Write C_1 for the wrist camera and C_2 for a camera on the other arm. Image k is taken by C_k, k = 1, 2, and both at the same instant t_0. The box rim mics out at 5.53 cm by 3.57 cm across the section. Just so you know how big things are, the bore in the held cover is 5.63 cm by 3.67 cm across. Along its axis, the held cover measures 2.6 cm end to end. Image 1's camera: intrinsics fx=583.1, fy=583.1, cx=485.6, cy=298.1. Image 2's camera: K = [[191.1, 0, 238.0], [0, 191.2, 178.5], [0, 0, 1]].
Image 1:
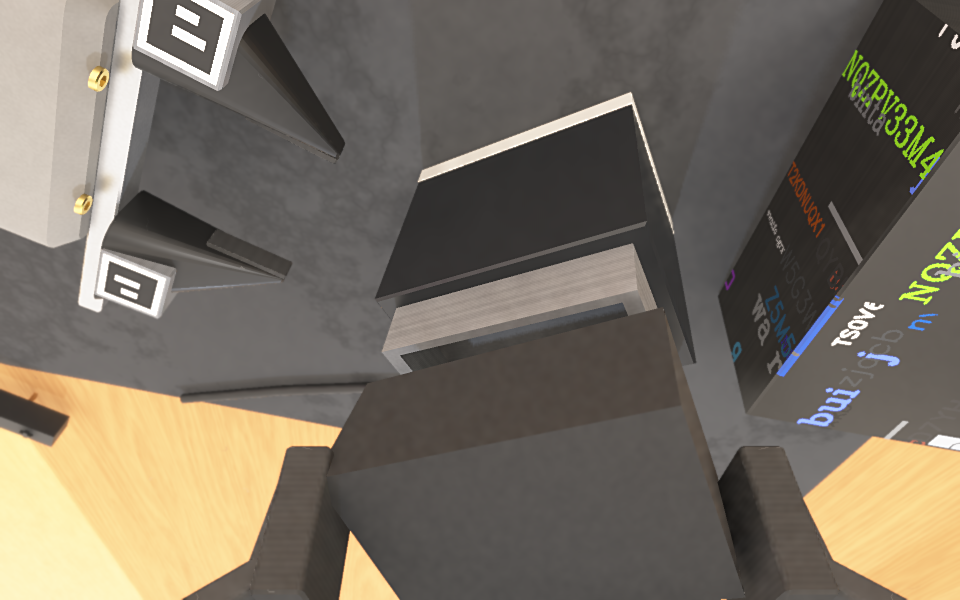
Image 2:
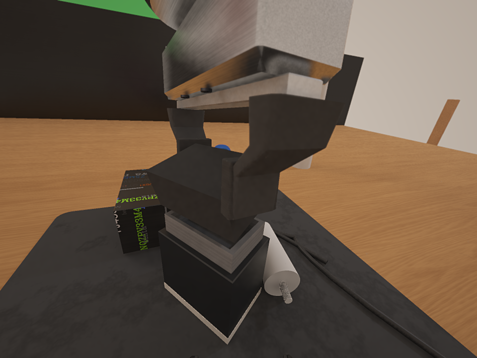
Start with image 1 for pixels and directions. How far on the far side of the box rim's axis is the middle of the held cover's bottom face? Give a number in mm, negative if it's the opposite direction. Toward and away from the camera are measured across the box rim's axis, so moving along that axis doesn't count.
+1.1
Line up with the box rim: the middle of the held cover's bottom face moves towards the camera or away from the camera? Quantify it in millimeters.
towards, 1.1 mm
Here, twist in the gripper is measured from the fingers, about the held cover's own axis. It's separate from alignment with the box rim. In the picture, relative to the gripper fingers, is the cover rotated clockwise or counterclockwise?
It's rotated counterclockwise.
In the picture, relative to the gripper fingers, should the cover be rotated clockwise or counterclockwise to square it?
It should be rotated clockwise.
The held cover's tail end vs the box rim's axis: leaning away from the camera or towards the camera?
towards
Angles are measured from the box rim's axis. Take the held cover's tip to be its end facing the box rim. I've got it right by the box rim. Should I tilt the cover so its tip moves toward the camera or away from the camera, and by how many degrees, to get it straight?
Tip toward the camera, 14°
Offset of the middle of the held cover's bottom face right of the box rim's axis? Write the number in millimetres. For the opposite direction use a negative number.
+2.3
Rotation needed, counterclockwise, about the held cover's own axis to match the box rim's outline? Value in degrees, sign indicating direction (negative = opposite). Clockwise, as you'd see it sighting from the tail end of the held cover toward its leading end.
0
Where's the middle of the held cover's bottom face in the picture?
(539, 427)
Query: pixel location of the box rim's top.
(532, 378)
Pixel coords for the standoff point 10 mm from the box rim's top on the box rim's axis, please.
(529, 417)
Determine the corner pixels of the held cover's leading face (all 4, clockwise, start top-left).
(367, 382), (662, 306), (717, 474), (449, 517)
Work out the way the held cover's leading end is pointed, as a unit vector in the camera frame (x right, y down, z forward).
[0.17, -0.49, 0.86]
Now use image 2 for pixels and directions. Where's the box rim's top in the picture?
(214, 217)
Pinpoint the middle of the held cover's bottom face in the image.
(215, 200)
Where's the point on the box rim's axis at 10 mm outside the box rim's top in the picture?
(215, 204)
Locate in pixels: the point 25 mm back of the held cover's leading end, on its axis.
(207, 166)
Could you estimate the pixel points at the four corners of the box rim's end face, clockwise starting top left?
(164, 213), (203, 193), (265, 221), (232, 255)
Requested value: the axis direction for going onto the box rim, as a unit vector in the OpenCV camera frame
[-0.07, 0.91, 0.41]
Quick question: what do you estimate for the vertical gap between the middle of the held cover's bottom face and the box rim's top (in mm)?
11.4 mm
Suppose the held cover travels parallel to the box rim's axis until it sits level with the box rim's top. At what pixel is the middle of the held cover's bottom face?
(214, 215)
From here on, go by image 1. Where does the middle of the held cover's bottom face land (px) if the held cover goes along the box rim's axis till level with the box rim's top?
(542, 382)
